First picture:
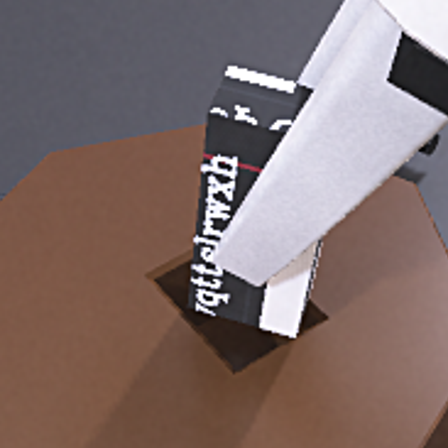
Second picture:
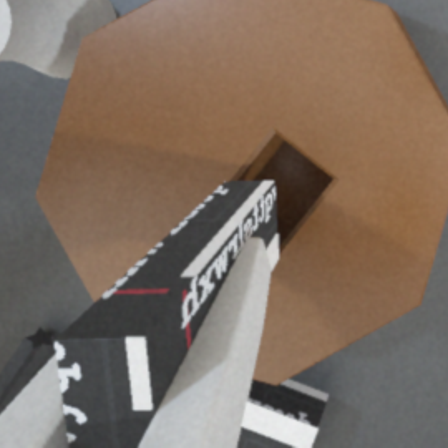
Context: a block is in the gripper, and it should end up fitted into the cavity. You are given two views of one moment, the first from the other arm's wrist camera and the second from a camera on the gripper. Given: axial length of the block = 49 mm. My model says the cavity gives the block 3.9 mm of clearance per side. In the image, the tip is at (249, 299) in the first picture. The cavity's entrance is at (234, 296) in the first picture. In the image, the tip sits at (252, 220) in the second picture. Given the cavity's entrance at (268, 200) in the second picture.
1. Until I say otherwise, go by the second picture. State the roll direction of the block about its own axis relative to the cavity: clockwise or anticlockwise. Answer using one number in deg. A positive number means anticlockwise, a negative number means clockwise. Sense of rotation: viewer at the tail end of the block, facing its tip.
+39
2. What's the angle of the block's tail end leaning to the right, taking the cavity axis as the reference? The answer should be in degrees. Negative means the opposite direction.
+1
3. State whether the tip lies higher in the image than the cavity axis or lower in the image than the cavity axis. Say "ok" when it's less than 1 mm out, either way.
lower
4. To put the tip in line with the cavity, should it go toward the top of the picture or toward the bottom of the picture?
up
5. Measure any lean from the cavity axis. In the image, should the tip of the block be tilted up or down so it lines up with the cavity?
down
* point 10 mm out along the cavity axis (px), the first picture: (232, 262)
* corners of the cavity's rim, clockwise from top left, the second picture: (273, 133), (332, 180), (263, 266), (204, 219)
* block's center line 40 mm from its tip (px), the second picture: (150, 352)
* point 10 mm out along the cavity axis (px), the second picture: (251, 214)
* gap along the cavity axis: 3.3 mm
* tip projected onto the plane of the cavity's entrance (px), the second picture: (258, 215)
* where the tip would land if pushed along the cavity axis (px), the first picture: (250, 310)
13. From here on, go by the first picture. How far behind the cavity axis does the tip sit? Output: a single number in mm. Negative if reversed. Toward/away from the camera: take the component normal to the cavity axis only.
-3.9
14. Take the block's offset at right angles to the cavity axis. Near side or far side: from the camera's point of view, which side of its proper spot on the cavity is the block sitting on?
Near side
